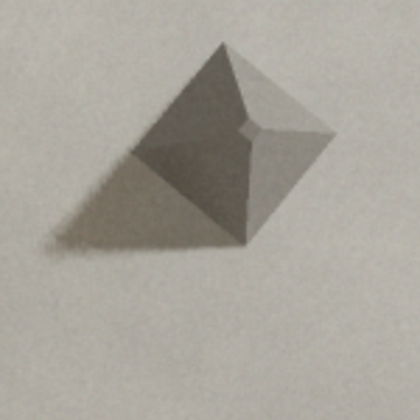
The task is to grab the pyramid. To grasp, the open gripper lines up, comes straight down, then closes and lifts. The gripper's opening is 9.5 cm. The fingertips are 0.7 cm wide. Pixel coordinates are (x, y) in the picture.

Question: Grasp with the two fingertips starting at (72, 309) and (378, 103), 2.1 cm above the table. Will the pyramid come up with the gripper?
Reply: No.
